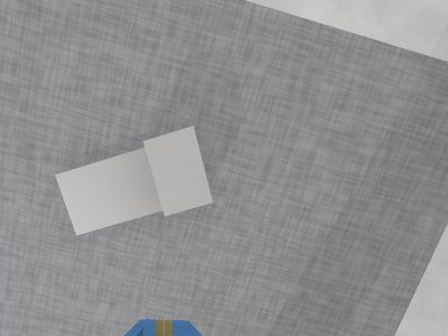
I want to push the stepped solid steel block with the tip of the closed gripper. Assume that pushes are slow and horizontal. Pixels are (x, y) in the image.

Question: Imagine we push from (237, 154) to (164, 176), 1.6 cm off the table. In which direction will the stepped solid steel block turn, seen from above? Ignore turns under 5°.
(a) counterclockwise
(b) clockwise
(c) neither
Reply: c
